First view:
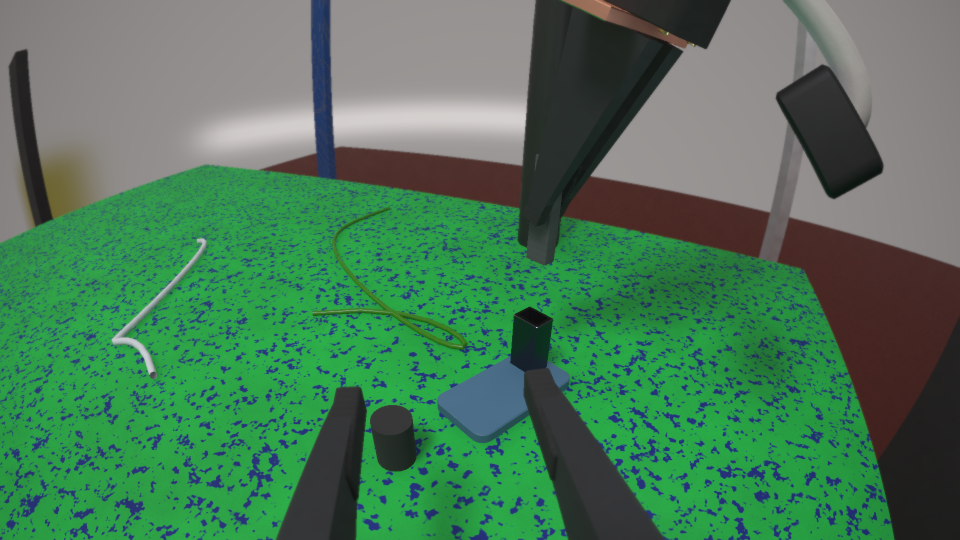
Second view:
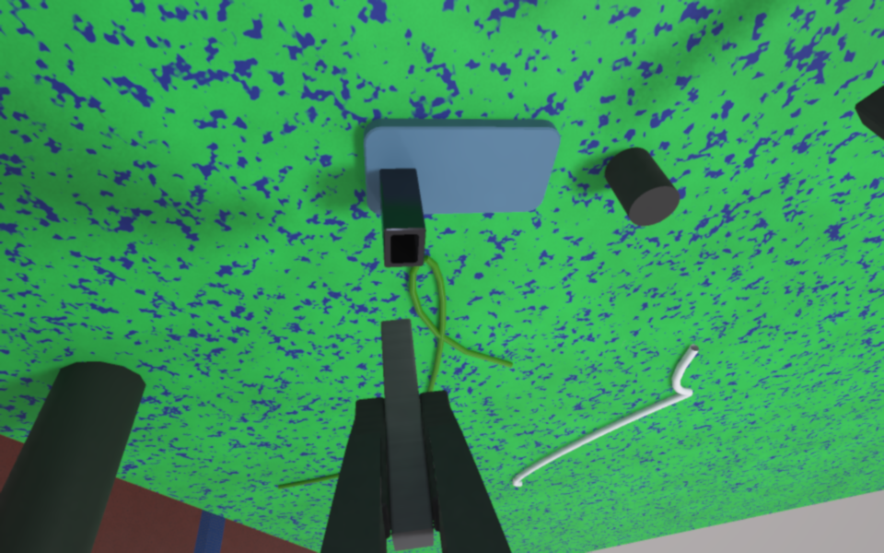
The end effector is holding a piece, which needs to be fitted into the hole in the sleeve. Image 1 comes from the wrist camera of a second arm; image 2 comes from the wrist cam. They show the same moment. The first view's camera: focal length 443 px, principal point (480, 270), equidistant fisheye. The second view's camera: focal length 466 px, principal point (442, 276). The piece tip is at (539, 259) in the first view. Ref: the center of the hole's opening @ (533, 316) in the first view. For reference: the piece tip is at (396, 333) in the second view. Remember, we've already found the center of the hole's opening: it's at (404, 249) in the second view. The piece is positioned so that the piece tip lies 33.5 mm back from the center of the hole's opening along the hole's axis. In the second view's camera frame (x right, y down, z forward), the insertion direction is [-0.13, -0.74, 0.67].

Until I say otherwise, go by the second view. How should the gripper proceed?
Turn the piece 3 deg clockwise, as seen from its rear end. Shift the piece 5.0 mm right and 2.8 mm towards the camera. Then slide it straight in.
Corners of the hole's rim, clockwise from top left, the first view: (518, 314), (530, 308), (548, 318), (536, 324)
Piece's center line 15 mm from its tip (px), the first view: (542, 234)
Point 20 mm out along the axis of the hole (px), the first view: (536, 285)
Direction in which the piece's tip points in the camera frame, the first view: [-0.05, 0.89, 0.46]
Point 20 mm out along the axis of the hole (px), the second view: (409, 292)
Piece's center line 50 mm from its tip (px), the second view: (410, 504)
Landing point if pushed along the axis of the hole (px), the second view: (390, 256)
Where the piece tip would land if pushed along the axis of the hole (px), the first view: (534, 311)
